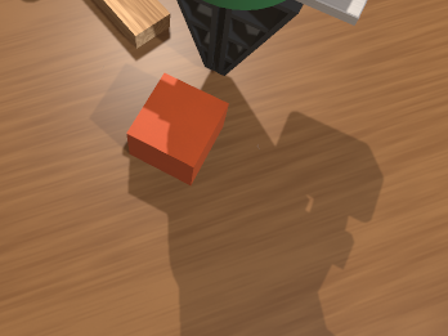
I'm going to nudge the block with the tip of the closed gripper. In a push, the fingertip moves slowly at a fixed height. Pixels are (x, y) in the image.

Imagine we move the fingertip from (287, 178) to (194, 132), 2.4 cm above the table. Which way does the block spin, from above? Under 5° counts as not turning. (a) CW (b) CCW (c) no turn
c
